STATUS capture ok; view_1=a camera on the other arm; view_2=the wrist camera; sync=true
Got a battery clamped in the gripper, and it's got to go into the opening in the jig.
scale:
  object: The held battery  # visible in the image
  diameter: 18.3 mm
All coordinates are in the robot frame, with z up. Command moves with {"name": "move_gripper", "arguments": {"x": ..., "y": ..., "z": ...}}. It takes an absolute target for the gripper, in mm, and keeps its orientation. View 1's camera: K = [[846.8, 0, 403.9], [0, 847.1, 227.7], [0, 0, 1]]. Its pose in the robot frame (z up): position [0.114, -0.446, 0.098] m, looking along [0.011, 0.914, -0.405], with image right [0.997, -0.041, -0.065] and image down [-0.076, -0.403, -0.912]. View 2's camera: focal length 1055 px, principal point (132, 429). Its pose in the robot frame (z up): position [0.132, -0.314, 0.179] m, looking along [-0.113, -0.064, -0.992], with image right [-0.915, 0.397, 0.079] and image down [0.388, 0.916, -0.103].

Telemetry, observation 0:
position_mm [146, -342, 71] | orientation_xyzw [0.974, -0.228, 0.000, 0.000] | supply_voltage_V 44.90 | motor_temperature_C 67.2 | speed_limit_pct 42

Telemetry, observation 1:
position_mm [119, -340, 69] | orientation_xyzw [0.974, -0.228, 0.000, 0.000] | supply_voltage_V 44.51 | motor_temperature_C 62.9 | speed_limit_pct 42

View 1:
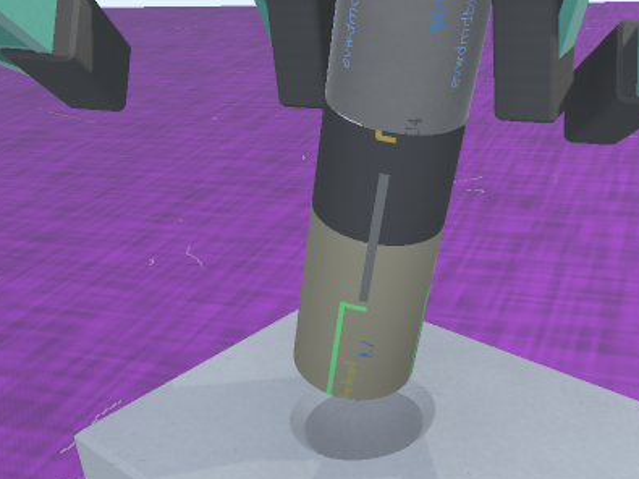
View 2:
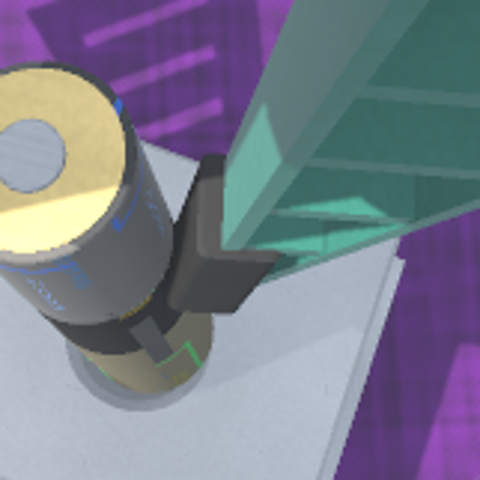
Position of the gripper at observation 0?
[146, -342, 71]

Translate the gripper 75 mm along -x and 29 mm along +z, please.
{"name": "move_gripper", "arguments": {"x": 44, "y": -340, "z": 98}}
